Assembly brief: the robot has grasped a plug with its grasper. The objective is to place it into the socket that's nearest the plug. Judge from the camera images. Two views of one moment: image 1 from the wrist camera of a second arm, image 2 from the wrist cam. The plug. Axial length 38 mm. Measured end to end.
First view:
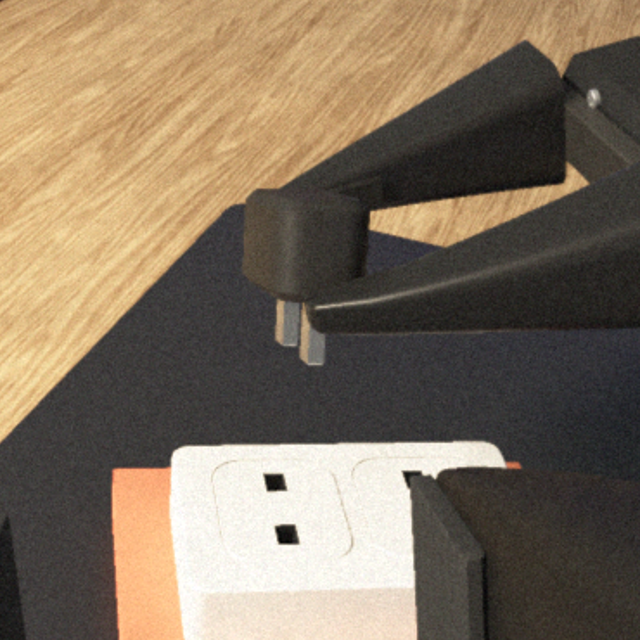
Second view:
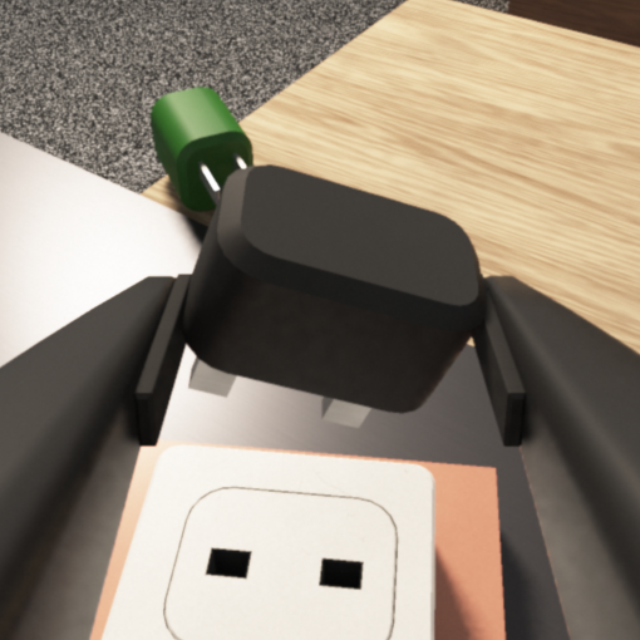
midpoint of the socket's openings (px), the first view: (280, 507)
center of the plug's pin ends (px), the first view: (298, 353)
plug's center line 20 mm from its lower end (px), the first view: (302, 271)
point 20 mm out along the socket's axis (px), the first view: (287, 447)
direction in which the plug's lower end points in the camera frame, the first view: [-0.03, 0.96, 0.28]
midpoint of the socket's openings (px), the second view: (284, 568)
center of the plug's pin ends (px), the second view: (274, 400)
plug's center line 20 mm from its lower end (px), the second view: (316, 320)
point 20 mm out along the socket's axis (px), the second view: (281, 507)
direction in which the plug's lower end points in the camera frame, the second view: [-0.35, 0.72, 0.61]
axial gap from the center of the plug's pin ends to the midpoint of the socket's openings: 49 mm
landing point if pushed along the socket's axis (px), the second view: (284, 568)
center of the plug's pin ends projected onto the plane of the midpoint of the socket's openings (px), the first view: (281, 507)

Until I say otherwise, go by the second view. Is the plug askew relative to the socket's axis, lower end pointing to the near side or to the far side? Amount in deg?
5 degrees to the far side

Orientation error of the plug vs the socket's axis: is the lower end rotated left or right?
left

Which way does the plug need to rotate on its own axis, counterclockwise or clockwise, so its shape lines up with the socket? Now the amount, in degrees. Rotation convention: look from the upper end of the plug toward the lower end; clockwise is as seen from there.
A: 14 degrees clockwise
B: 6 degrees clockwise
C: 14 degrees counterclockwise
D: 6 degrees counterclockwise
B

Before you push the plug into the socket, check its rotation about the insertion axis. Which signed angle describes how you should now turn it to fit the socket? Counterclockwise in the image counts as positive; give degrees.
-6°

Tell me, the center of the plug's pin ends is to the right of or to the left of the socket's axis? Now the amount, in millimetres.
0 mm

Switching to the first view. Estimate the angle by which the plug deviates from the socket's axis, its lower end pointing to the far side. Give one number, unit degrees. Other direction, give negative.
-20

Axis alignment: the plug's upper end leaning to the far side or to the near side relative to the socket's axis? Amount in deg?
20 degrees to the far side
